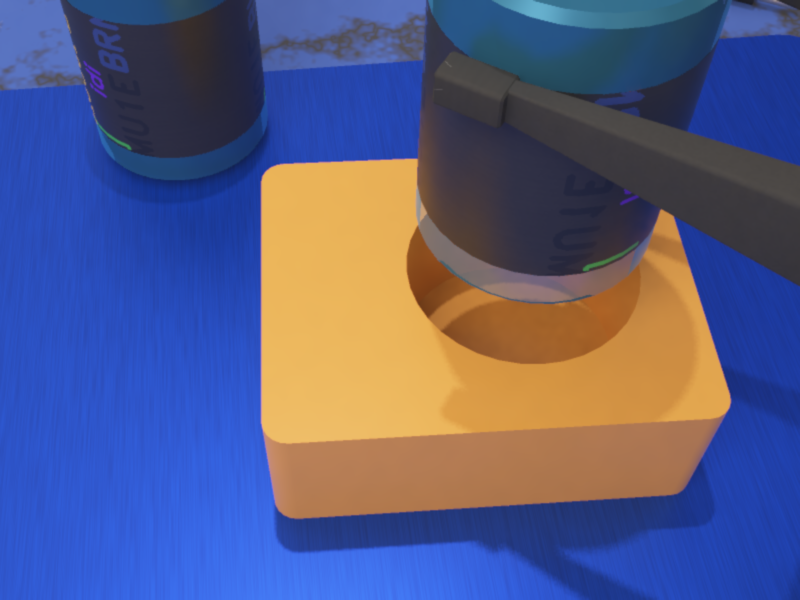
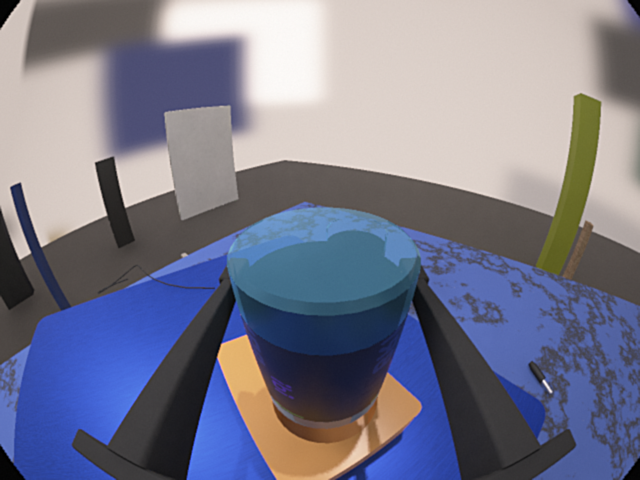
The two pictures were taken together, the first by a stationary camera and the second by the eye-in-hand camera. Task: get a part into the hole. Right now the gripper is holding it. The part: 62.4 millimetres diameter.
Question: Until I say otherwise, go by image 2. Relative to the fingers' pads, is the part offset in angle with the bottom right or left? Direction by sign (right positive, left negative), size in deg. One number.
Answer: 0

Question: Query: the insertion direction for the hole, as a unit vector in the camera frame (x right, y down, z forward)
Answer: [0.00, 0.89, 0.46]

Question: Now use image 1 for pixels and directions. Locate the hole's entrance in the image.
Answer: (523, 265)

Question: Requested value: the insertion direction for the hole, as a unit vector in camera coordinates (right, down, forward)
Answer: [-0.02, 0.60, 0.80]

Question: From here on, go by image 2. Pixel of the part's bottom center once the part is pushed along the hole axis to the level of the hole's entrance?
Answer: (323, 394)

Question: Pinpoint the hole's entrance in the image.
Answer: (324, 394)

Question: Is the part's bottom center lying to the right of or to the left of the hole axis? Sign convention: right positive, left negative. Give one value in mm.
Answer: -0.6

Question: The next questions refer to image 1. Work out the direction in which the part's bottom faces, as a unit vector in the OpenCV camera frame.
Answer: [-0.02, 0.60, 0.80]

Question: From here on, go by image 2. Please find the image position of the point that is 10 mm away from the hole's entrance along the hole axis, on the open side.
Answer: (325, 388)

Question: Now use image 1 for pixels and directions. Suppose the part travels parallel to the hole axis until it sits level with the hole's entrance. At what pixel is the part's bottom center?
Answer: (522, 267)

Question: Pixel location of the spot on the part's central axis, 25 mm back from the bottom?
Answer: (545, 146)

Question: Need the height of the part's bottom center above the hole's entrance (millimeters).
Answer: 22.8

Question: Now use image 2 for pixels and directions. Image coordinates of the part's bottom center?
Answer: (323, 378)

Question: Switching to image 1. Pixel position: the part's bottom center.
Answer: (532, 214)

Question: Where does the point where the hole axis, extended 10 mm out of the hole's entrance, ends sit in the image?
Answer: (527, 243)

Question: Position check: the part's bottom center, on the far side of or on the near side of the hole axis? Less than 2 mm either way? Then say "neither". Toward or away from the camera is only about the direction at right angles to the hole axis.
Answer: neither
